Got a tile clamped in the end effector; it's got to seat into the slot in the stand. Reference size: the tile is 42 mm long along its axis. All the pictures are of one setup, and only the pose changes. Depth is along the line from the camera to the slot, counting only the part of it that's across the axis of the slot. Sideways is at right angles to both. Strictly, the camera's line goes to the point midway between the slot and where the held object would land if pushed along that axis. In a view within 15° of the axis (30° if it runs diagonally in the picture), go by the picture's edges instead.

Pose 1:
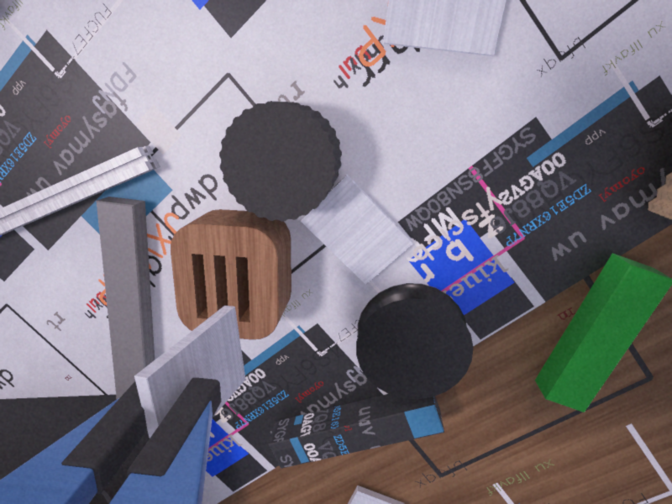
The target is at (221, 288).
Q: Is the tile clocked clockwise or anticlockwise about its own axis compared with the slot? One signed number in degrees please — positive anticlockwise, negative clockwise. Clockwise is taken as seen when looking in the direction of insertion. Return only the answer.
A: 5.3
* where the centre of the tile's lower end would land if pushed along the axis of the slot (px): (259, 304)

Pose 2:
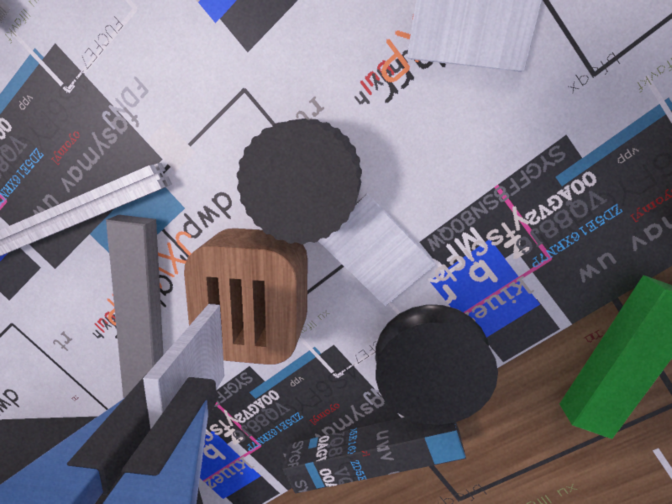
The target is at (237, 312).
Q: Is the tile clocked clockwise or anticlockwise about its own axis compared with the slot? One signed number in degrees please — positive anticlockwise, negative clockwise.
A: 0.0
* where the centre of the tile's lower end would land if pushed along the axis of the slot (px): (237, 312)

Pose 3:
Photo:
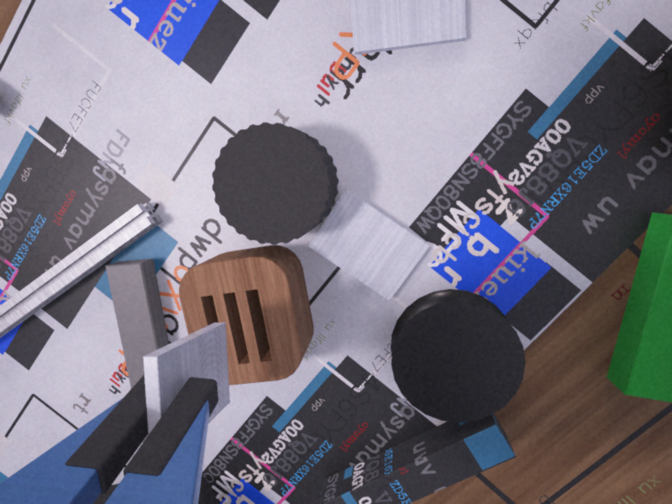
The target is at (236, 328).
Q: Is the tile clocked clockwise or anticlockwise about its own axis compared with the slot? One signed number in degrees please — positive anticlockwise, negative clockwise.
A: -5.8
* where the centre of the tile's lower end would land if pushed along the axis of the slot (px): (240, 342)

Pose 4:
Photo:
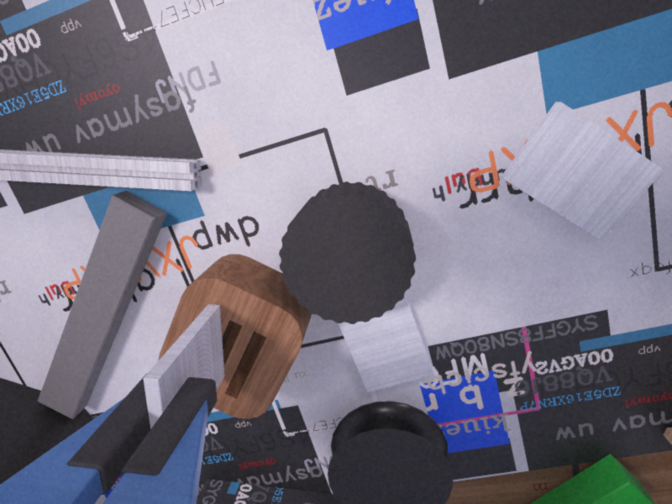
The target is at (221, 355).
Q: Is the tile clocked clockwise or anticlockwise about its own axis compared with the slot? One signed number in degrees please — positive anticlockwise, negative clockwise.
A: 23.7
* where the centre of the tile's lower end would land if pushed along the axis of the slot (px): (217, 339)

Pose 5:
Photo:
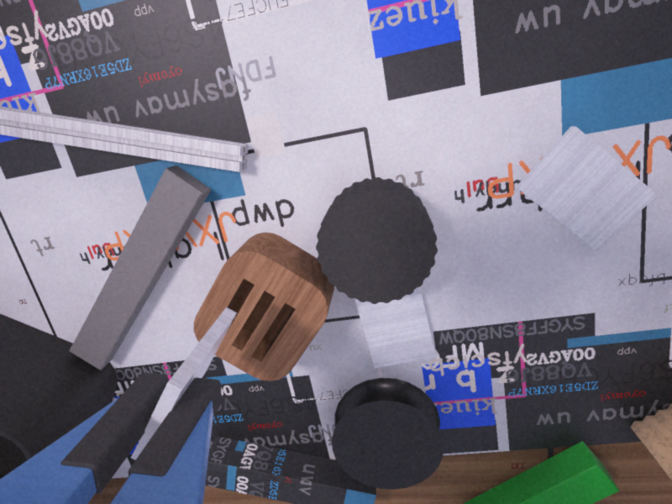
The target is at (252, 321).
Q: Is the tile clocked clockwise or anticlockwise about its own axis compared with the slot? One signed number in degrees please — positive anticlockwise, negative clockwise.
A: 2.4
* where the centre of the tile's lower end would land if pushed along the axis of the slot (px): (235, 313)

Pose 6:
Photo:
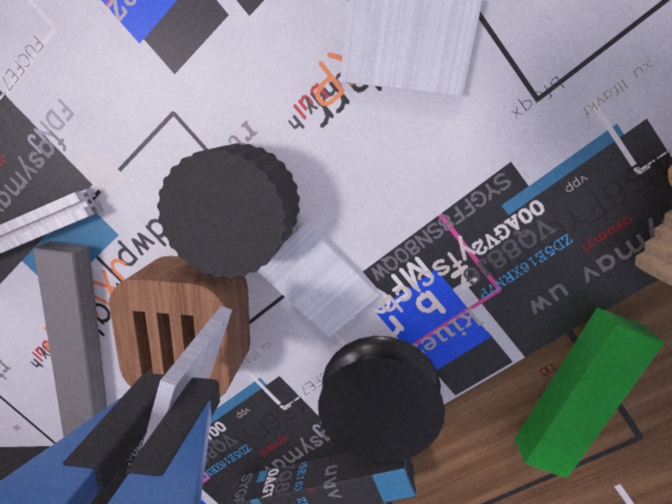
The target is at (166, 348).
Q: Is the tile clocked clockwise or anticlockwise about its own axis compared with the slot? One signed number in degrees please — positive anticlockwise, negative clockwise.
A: -19.1
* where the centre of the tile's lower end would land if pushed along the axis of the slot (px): (222, 331)

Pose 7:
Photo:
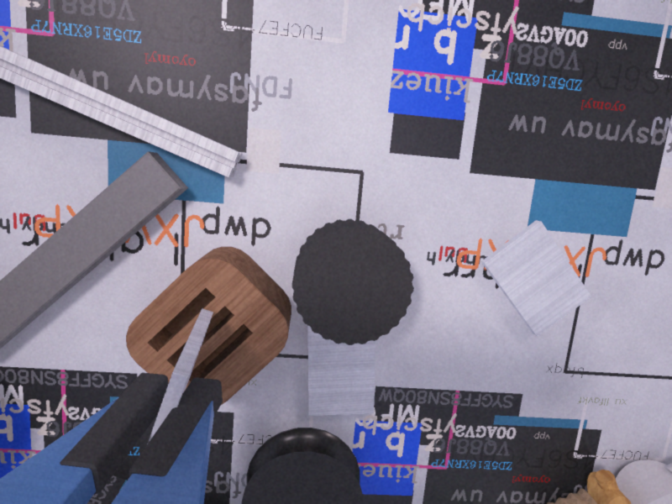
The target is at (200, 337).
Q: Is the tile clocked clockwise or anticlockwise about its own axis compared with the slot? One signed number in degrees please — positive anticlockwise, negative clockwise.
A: 25.5
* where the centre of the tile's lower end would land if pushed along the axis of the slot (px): (197, 342)

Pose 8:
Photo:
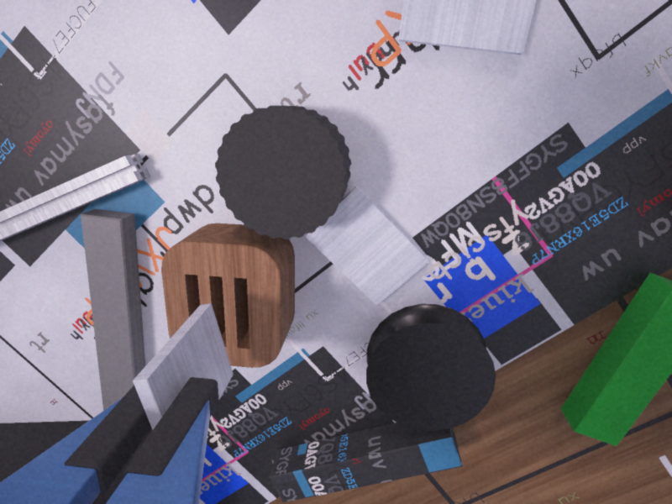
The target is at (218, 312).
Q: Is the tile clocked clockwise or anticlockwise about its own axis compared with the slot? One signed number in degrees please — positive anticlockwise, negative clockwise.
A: 12.4
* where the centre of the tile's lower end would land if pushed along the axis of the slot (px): (229, 323)
